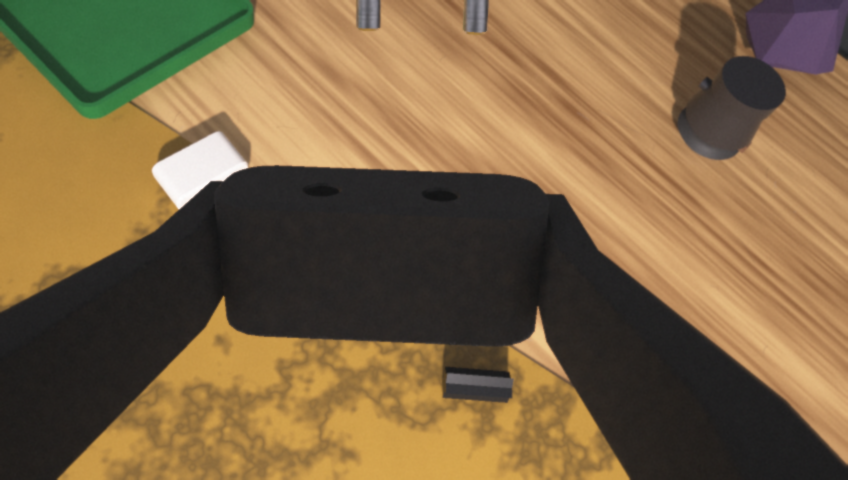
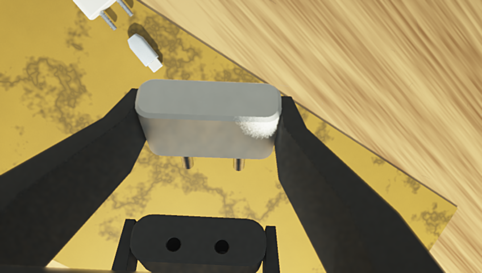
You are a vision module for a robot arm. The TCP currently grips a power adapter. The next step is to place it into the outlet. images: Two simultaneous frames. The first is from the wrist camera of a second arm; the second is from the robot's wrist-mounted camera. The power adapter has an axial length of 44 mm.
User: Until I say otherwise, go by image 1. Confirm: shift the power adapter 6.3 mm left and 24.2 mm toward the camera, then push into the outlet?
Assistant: Yes. It's already straight, so go ahead.
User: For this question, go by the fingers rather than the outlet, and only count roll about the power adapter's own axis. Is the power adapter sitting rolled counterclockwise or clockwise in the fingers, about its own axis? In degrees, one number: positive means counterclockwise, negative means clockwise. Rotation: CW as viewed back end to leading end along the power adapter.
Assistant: 0.8
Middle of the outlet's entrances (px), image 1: [381, 191]
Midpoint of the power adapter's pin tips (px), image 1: [421, 31]
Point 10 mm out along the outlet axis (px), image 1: [381, 130]
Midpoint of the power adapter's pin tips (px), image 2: [213, 165]
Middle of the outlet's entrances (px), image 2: [197, 245]
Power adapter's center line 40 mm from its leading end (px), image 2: [209, 105]
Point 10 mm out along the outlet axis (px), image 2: [196, 238]
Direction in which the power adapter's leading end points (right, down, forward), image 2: [-0.03, 0.50, 0.87]
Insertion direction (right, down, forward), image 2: [-0.03, 0.50, 0.87]
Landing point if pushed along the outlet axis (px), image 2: [214, 187]
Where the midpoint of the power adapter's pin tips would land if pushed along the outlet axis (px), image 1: [418, 147]
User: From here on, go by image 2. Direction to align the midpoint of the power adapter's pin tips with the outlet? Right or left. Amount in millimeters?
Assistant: Left, 10.0 mm
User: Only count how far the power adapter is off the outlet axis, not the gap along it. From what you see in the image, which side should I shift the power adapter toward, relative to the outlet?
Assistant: The left
